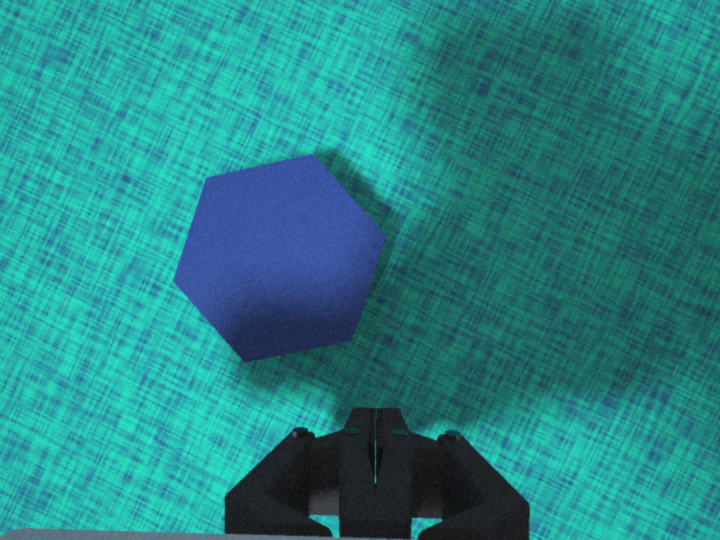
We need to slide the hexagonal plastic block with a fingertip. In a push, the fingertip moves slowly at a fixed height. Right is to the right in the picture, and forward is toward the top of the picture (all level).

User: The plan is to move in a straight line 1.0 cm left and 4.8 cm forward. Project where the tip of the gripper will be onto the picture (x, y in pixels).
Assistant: (347, 301)

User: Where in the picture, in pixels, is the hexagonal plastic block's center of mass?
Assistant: (287, 259)

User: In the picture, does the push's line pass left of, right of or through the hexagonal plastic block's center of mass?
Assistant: Right of it

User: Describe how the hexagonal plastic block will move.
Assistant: It slides, and turns counterclockwise by about 10° (seen from above).

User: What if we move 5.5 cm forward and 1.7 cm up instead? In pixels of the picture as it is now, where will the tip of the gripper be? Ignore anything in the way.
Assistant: (375, 284)
